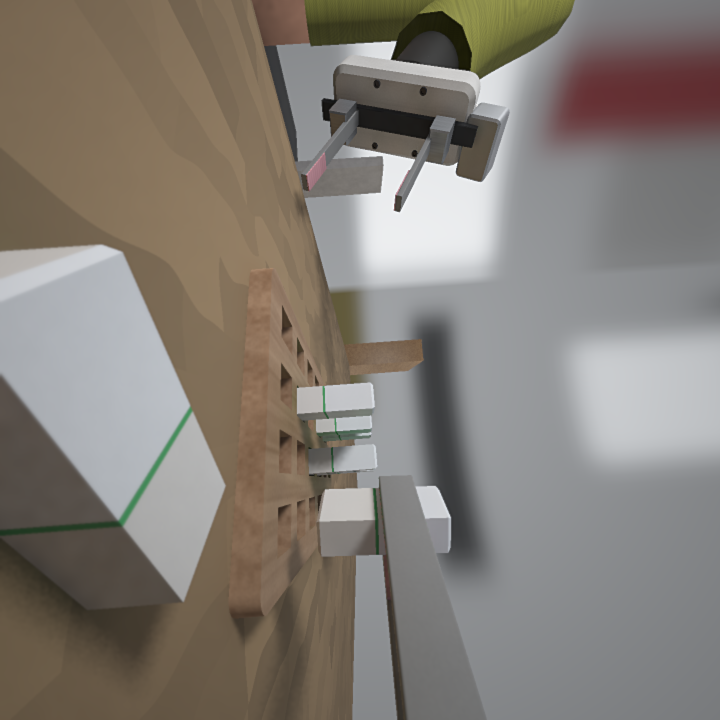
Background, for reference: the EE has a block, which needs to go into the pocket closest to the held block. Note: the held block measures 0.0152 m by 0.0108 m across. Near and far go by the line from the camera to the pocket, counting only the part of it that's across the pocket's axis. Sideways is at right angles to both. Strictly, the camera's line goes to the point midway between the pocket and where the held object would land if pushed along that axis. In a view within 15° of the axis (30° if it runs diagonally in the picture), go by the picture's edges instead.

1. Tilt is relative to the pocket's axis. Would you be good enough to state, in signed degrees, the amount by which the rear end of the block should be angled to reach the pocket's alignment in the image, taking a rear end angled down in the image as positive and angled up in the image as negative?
-2°

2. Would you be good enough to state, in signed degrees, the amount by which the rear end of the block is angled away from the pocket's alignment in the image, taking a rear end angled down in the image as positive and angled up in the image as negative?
+2°

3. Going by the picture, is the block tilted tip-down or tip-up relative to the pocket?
tip-up

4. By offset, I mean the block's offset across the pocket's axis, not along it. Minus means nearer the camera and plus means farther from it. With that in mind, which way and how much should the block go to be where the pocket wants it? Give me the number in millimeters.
+2 mm

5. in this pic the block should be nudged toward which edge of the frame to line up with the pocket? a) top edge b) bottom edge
b

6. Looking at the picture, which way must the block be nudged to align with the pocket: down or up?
Down
